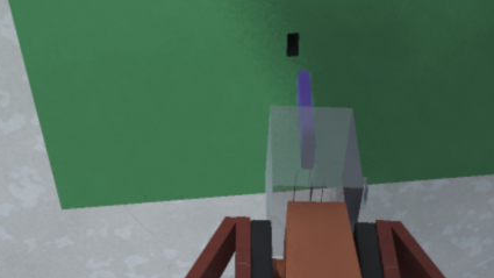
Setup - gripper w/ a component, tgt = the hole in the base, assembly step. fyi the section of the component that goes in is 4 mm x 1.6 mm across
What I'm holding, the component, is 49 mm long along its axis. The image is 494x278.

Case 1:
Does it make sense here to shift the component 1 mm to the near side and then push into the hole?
Not yet. Swing the component's tail end 5° right and 3° to the far side, pivoting on its tip. Twist it 3° counterclockwise, as seen from its tail end. Then make that move, and push it straight in.
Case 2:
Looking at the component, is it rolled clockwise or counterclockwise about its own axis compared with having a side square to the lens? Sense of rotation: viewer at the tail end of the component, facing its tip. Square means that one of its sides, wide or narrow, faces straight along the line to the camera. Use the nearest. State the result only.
Clockwise
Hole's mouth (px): (292, 44)
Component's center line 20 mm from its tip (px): (309, 173)
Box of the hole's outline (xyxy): [286, 32, 299, 57]
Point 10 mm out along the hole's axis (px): (302, 85)
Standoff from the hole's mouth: 8 mm
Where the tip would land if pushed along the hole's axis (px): (295, 48)
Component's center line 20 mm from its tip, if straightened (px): (324, 176)
